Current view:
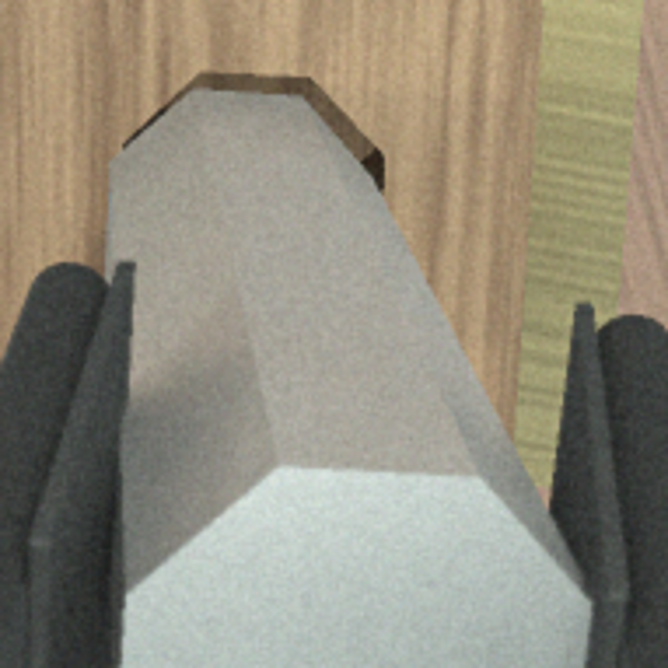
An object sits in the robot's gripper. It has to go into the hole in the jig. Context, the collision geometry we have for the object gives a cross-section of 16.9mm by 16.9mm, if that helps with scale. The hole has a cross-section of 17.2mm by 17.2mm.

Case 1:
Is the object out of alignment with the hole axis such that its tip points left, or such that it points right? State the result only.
Left

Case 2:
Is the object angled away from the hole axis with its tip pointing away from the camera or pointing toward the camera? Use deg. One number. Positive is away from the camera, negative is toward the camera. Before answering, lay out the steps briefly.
If it were straight, the object would be seen about 18° from end-on
It's seen about 12° from end-on
Its rear end leans 18 - 12 = 6° toward the camera, so its tip points away from the camera
Answer: 6
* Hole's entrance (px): (252, 202)
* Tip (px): (238, 222)
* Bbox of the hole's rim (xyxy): [122, 72, 384, 327]
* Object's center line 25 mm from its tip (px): (261, 312)
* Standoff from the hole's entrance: 3.4 mm
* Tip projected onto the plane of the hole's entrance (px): (242, 207)
